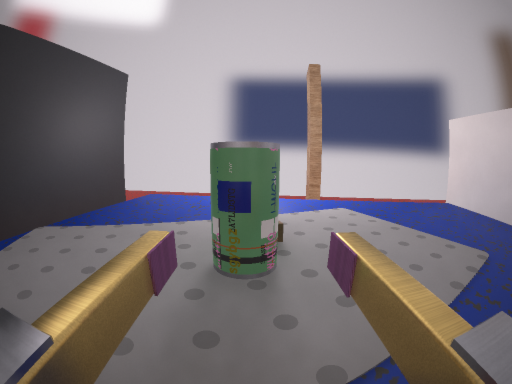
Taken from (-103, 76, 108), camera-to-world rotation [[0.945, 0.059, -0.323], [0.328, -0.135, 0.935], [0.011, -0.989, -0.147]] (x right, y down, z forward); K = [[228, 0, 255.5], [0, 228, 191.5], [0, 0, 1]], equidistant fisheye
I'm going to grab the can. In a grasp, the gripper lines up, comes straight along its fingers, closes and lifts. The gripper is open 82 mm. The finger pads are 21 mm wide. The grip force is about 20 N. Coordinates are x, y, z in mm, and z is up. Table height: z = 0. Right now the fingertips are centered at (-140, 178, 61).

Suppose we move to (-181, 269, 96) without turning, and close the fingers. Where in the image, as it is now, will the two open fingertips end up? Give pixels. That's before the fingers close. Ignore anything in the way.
(200, 171) and (289, 171)

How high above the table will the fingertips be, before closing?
96 mm

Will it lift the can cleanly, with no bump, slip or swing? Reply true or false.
true
